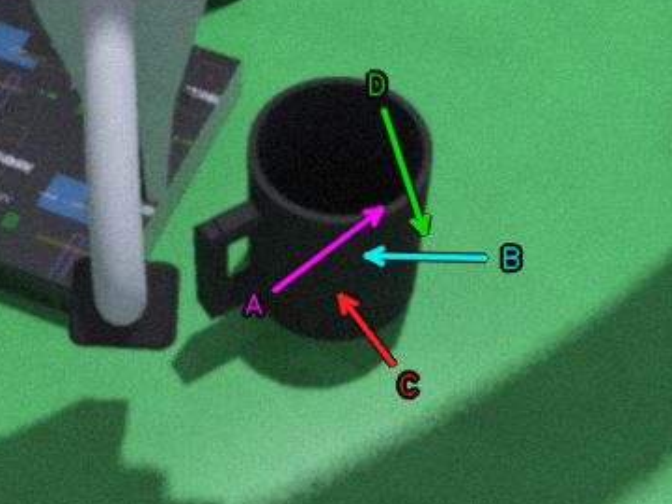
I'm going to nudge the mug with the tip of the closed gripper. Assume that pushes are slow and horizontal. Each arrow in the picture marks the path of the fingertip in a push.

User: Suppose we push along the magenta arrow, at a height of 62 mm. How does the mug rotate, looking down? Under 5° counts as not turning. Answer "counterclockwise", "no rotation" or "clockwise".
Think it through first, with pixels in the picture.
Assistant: The push goes from (275, 290) to (381, 209).
In the picture, it goes mostly right.
The center of mass is at (322, 225). Projected to the push's height, it's at (324, 191).
The push's line passes below the center of mass.
Pushing right, below the center of mass, turns it counterclockwise.
Answer: counterclockwise
